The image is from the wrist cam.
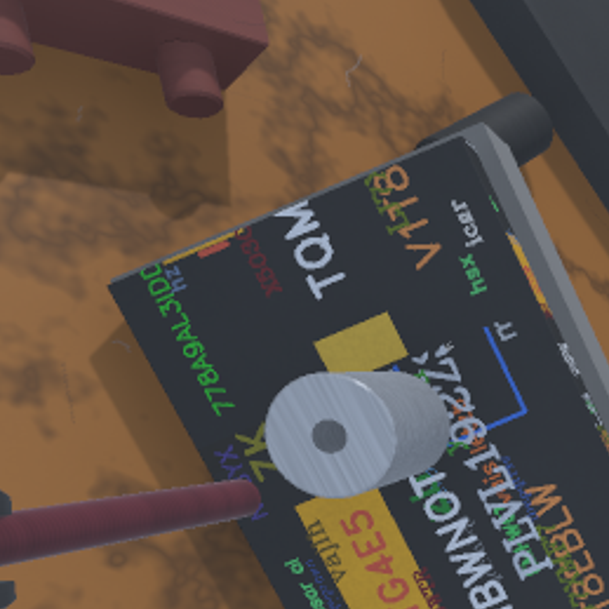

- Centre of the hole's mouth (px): (329, 436)
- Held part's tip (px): (242, 498)
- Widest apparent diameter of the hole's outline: 36 px
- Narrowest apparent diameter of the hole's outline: 33 px
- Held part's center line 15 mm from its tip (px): (140, 515)
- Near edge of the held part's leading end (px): (259, 494)
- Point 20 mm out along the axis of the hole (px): (258, 448)
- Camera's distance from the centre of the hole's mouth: 15.1 cm
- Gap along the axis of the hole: 28 mm
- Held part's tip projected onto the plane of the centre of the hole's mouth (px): (344, 470)
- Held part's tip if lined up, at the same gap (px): (222, 455)

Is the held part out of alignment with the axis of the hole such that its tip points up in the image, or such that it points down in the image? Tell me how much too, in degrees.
3° down

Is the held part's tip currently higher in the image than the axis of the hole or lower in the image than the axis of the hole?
Lower

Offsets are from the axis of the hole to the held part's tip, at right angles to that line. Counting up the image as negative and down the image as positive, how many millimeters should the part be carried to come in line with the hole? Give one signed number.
-5 mm

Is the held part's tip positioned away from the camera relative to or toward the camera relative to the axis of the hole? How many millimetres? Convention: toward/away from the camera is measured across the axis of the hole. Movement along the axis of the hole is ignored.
1 mm toward

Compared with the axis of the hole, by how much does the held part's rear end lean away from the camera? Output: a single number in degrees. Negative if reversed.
7

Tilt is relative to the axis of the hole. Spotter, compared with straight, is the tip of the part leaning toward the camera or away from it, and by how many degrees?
Toward the camera, 7°
